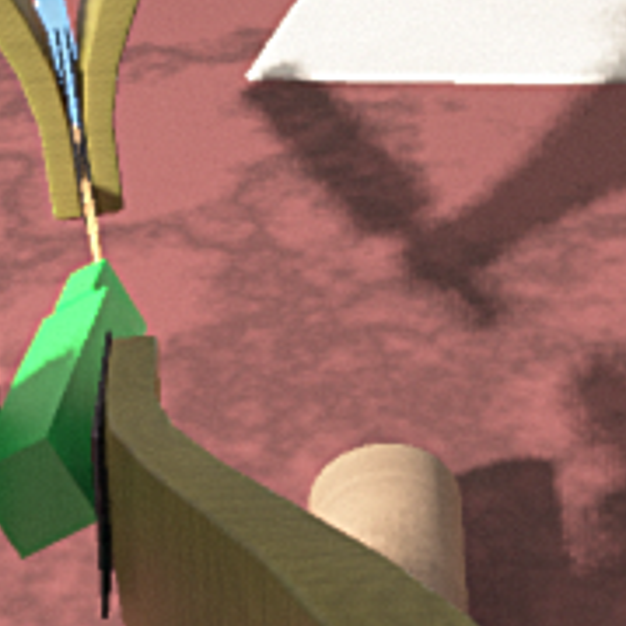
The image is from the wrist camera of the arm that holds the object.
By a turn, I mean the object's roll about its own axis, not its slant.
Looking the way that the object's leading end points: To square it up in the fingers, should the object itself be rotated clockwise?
Yes
